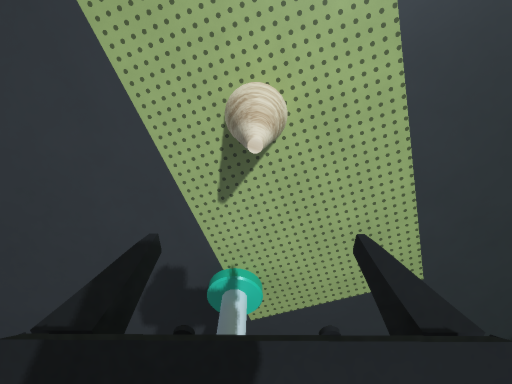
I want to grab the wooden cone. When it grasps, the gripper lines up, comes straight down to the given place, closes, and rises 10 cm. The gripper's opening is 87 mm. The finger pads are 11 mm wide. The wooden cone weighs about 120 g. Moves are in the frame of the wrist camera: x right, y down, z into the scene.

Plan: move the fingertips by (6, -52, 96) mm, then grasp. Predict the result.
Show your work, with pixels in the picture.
Open fingertips: (210, 156) and (317, 156)
Their height above the table: 111 mm
Way in: clear.
The fingers overlap it by 8 mm from their tips.
They only catch its edge, so the first finger pushes it aside.
Answer: A finger catches its edge, and pushes it aside.
